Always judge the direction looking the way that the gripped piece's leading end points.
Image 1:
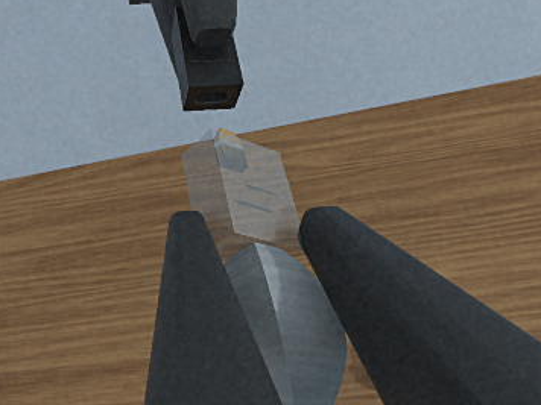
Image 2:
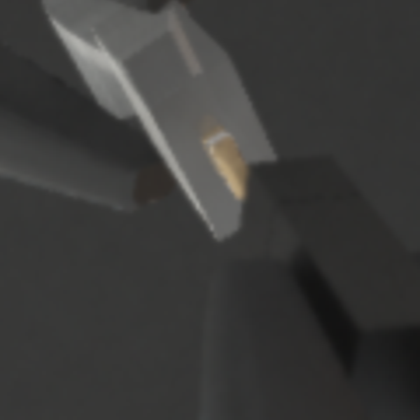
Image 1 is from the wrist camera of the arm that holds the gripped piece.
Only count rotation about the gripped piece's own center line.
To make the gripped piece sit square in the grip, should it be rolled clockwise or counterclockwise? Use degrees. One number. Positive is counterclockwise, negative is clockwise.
29
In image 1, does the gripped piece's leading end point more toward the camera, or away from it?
Away
